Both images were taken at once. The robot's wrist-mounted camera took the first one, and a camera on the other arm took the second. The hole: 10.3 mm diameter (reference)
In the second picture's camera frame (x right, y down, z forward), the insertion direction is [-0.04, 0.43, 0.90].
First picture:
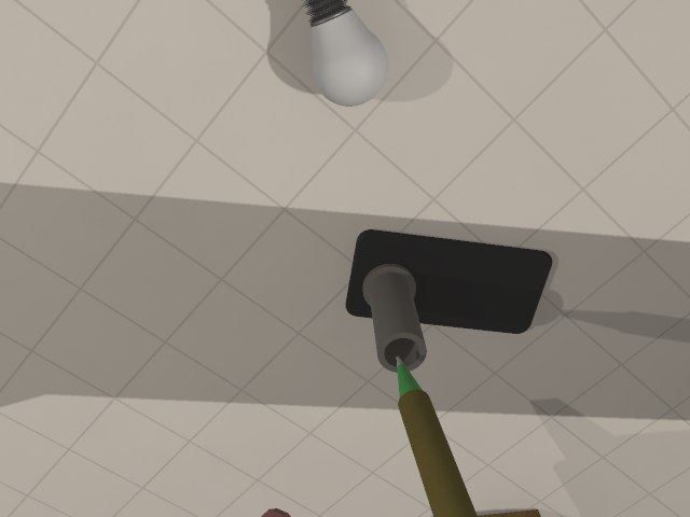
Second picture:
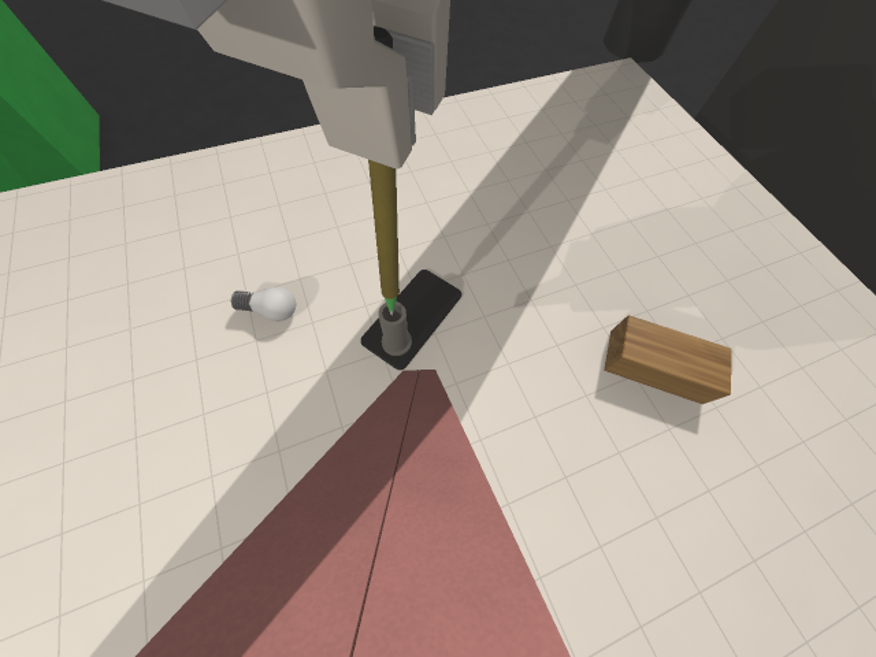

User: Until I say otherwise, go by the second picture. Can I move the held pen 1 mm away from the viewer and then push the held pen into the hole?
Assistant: Not yet. Swing the held pen's rear end 3° to the left and 5° toward the viewer, pivoting on its leading end. Then make that move, and slide it straight in.
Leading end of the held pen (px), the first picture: (397, 357)
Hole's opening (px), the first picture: (402, 353)
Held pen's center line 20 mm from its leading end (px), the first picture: (414, 404)
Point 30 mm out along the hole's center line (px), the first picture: (417, 428)
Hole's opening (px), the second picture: (392, 313)
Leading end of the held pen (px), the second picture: (391, 314)
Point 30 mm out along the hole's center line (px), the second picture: (387, 281)
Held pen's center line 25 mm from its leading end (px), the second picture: (389, 284)
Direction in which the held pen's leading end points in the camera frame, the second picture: [-0.07, 0.51, 0.86]
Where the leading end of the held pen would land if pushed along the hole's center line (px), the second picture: (391, 315)
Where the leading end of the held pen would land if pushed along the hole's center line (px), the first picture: (397, 354)

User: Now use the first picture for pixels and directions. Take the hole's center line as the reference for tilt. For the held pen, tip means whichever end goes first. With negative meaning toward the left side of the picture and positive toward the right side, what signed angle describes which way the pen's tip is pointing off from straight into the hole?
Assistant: -6°

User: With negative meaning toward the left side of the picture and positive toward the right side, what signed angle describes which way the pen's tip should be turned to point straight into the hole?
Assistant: +6°
